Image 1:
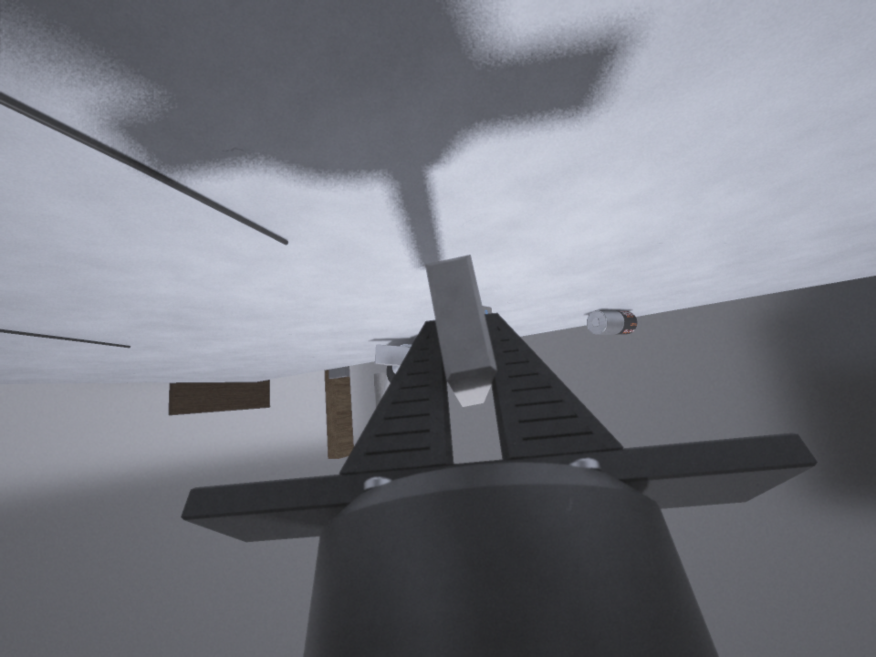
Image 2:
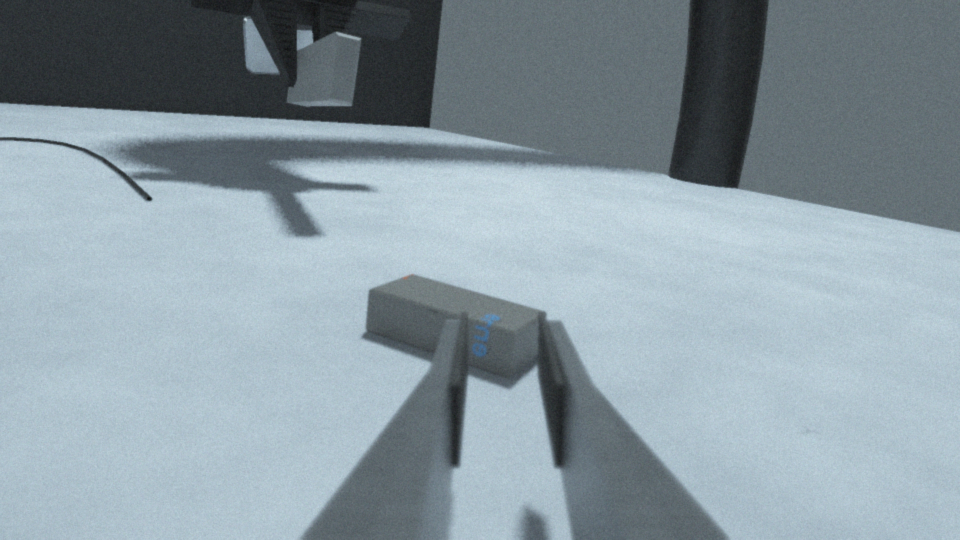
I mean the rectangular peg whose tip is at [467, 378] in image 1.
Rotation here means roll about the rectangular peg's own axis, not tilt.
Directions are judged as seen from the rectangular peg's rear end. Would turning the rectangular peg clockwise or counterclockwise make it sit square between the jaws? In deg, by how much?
clockwise, 5°

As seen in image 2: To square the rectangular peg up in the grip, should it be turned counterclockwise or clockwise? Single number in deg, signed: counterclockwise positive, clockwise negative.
5

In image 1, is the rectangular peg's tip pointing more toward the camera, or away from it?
away
